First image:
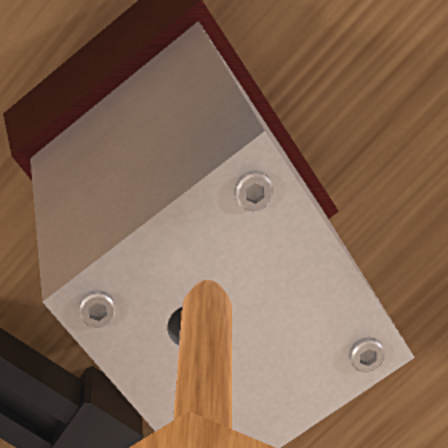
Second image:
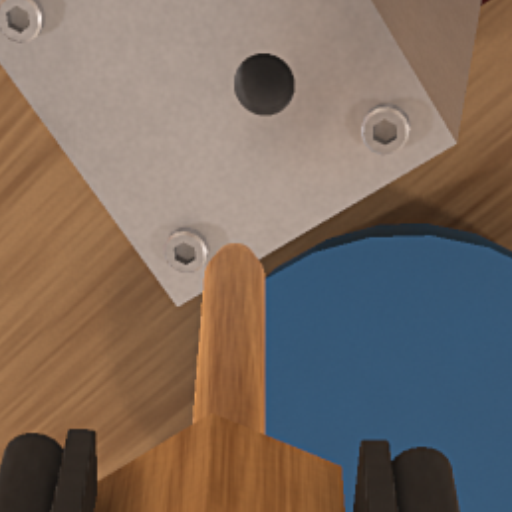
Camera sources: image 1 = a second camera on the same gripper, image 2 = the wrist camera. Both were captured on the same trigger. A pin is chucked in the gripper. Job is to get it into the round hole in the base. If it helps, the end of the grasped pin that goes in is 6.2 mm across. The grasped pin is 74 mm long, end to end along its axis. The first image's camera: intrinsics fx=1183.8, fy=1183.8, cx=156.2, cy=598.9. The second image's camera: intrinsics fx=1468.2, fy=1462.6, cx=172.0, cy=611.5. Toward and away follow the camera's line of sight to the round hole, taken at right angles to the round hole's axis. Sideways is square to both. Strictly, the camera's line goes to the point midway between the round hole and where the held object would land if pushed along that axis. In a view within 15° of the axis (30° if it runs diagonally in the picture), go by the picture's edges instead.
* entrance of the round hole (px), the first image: (190, 326)
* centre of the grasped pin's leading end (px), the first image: (207, 295)
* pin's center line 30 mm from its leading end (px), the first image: (202, 411)
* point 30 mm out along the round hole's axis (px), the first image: (221, 429)
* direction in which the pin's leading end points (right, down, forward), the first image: [0.05, -0.61, 0.79]
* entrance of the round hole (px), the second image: (264, 84)
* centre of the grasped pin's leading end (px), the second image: (235, 262)
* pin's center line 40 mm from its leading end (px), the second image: (226, 468)
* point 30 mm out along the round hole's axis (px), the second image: (211, 190)
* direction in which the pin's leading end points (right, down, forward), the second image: [0.05, -0.61, 0.79]
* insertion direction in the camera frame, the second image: [0.21, -0.60, 0.77]
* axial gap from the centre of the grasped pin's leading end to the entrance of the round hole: 17.9 mm
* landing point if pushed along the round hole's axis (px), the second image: (263, 196)
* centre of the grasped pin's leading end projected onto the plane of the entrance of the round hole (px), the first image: (188, 243)
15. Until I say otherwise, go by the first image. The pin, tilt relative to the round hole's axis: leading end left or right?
right
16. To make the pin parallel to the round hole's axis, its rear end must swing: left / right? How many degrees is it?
right, 9°
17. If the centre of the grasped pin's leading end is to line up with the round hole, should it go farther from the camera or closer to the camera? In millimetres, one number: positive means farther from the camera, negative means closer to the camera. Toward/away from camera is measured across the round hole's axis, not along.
12.0
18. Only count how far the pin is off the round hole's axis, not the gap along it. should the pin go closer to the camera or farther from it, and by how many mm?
farther from the camera, 12.0 mm
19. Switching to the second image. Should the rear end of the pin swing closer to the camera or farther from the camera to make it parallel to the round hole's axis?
farther
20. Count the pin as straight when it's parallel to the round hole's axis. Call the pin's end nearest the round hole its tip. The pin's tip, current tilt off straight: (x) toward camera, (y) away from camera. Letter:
y
